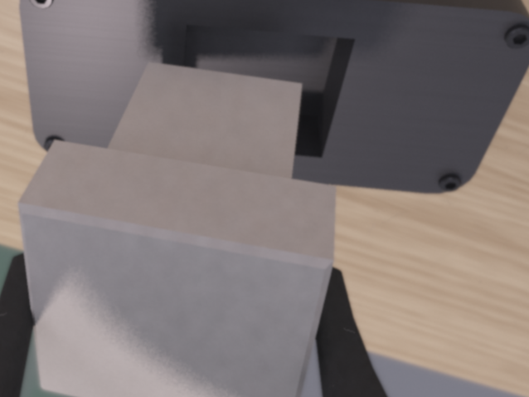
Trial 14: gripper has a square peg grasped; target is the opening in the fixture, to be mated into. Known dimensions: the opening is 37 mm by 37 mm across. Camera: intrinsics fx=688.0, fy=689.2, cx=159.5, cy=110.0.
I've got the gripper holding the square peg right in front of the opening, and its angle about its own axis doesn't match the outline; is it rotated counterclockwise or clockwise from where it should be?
It's rotated 2° counterclockwise from where it should be.
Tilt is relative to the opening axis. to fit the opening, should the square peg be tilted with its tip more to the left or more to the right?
left
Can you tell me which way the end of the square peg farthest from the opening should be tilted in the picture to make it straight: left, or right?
Right
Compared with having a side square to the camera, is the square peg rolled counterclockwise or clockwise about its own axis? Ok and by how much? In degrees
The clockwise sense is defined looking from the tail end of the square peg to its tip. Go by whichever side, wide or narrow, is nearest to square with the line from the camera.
Counterclockwise, 8 degrees
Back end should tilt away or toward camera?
away
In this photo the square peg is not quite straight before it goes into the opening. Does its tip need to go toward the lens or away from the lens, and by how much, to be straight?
Toward the lens, 7°
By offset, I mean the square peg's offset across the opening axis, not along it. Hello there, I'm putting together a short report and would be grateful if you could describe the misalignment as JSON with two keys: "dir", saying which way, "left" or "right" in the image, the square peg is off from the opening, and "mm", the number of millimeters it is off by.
{"dir": "left", "mm": 9.3}
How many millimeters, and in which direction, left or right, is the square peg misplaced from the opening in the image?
9.3 mm, left
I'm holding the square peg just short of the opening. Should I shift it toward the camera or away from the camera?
I should shift it toward the camera.
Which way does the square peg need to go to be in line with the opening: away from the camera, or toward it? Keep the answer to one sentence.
It needs to go toward the camera.
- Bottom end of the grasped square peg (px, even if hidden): [218, 132]
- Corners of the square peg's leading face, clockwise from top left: [152, 63], [298, 84], [279, 196], [150, 174]
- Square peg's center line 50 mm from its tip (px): [172, 304]
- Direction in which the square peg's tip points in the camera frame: [0.22, -0.55, 0.80]
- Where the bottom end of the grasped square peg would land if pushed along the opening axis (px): [220, 98]
